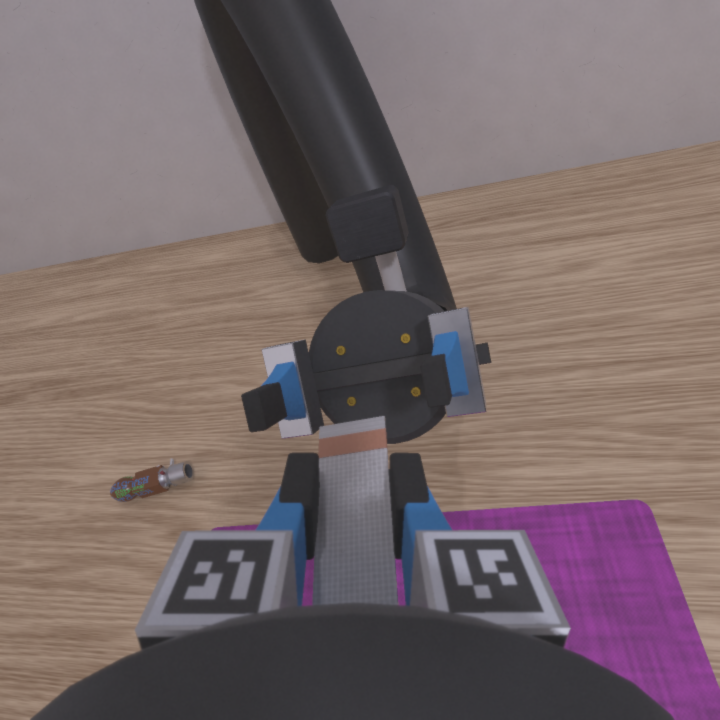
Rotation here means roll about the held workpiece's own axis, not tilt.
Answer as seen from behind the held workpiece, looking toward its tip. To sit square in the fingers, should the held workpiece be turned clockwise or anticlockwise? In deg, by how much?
16 degrees clockwise
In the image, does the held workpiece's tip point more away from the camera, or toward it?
away
